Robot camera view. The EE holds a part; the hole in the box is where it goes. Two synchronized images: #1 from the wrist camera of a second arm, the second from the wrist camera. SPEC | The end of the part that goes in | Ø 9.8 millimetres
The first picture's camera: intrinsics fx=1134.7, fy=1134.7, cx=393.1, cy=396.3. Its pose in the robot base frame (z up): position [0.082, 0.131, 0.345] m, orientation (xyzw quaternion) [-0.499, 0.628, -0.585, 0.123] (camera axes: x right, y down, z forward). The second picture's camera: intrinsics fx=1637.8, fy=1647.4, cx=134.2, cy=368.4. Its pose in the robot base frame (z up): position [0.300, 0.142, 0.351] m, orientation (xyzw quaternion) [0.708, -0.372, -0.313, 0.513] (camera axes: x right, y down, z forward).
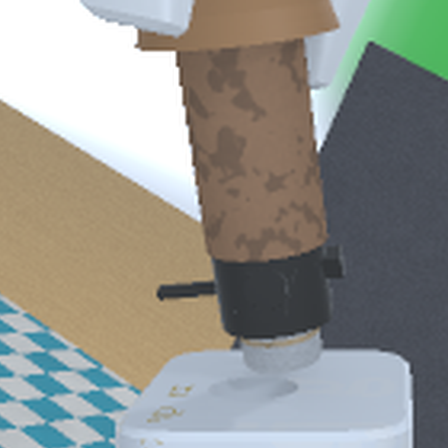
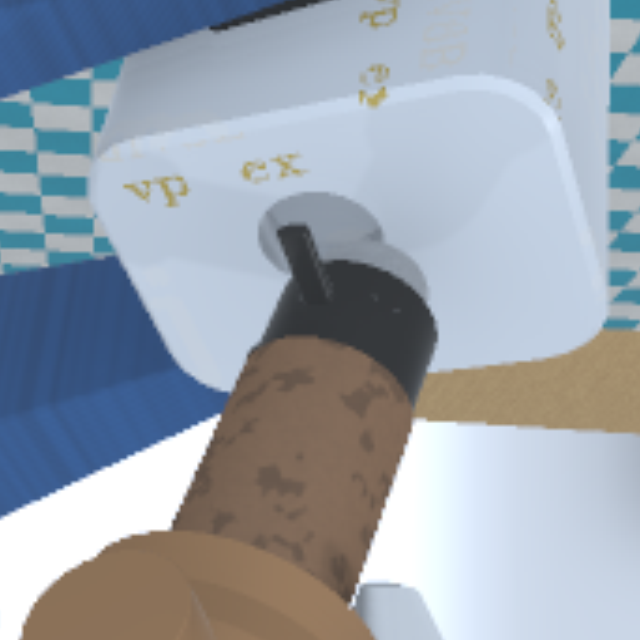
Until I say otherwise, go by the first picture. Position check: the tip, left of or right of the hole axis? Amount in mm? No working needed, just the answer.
3.8 mm right
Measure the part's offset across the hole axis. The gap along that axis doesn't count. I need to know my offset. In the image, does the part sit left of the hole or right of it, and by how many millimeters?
Right of it, 3.8 mm
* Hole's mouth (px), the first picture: (253, 388)
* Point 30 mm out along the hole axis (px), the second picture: (274, 514)
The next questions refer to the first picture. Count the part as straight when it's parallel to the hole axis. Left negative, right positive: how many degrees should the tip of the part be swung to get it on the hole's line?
-6°
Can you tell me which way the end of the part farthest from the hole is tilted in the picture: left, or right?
Left
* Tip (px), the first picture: (283, 359)
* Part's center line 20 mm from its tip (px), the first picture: (261, 201)
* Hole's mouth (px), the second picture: (320, 239)
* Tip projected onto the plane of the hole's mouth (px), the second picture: (377, 259)
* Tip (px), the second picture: (374, 281)
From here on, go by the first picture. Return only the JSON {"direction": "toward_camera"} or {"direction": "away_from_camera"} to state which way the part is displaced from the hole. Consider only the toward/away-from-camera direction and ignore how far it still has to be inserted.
{"direction": "away_from_camera"}
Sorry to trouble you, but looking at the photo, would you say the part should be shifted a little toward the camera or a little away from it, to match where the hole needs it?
toward
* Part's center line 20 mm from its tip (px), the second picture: (306, 448)
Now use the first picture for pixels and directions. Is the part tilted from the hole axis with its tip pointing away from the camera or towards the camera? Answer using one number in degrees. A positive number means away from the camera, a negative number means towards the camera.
8
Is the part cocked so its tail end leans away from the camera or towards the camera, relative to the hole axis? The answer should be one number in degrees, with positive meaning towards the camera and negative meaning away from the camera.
8
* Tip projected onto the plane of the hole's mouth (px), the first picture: (284, 379)
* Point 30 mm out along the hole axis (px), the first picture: (245, 135)
